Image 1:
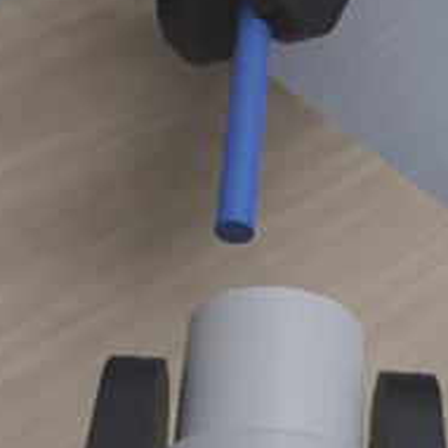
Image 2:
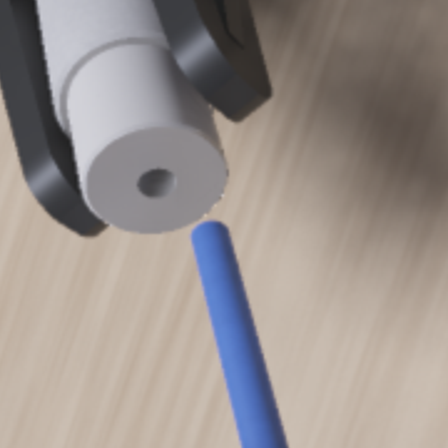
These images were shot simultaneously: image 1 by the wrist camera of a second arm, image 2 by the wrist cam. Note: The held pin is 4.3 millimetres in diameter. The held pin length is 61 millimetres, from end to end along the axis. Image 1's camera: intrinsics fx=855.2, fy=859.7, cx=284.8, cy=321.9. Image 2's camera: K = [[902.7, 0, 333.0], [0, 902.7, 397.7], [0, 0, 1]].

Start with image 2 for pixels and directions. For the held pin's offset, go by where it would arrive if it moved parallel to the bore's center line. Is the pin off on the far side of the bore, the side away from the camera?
No

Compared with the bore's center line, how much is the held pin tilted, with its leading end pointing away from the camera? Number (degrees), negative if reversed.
0.7
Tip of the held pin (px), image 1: [234, 232]
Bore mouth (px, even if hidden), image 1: [275, 332]
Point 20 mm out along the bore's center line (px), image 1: [284, 175]
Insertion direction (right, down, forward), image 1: [-0.05, 0.86, -0.51]
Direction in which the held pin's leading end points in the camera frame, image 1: [-0.05, 0.86, -0.50]
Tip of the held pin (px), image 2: [210, 234]
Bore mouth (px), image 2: [157, 183]
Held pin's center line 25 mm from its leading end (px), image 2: [259, 424]
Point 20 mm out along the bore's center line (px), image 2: [188, 313]
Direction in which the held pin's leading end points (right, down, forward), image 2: [-0.26, -0.81, 0.53]
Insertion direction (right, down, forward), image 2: [-0.27, -0.81, 0.52]
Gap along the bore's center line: 12.0 mm
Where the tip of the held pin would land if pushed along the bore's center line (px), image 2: [189, 160]
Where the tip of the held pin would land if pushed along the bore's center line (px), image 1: [225, 331]
